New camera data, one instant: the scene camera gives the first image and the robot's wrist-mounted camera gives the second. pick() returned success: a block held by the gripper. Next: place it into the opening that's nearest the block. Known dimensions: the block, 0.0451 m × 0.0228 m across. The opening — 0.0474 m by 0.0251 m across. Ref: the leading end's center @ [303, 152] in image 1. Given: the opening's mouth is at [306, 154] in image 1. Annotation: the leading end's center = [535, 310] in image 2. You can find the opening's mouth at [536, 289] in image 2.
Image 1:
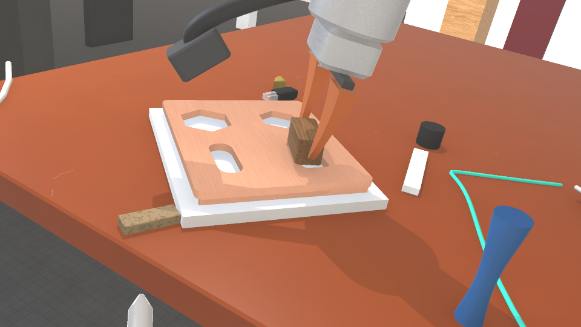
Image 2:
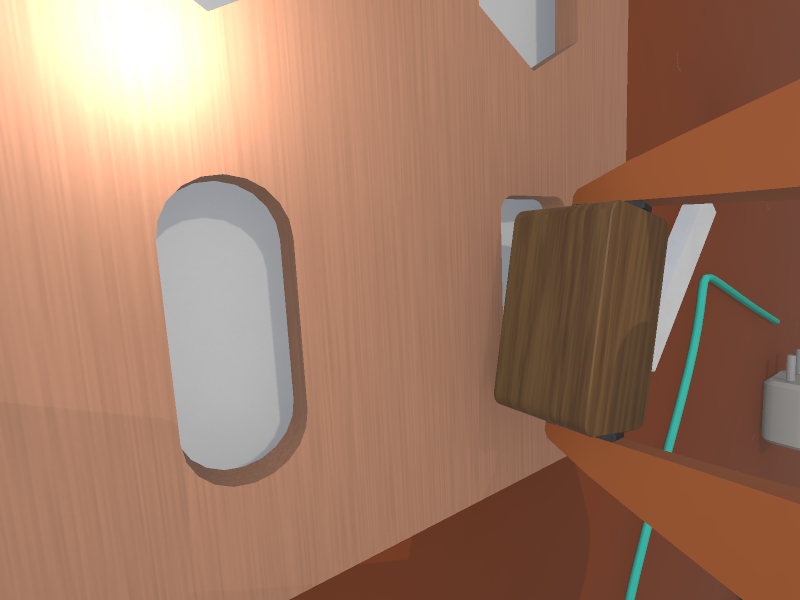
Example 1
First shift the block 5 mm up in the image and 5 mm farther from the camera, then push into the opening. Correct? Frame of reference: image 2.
Not yet. Roll the block 12° counterclockwise, as seen from its tail end. Then make that move, and push it straight in.
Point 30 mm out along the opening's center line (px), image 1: [312, 123]
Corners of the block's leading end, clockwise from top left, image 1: [286, 139], [311, 141], [321, 165], [294, 164]
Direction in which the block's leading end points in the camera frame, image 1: [-0.15, 0.87, 0.47]
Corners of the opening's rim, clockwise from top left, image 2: [500, 194], [565, 197], [565, 369], [504, 389]
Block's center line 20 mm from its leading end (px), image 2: [615, 320]
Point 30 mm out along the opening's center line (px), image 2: [659, 298]
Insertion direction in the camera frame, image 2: [-0.57, -0.08, 0.82]
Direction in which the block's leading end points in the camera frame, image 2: [-0.57, -0.08, 0.82]
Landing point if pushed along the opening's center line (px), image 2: [521, 309]
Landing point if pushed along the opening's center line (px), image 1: [302, 156]
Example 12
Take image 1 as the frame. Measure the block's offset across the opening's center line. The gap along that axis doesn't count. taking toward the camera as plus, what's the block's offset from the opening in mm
+6 mm
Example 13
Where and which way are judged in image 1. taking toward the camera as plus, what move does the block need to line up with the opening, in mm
-6 mm
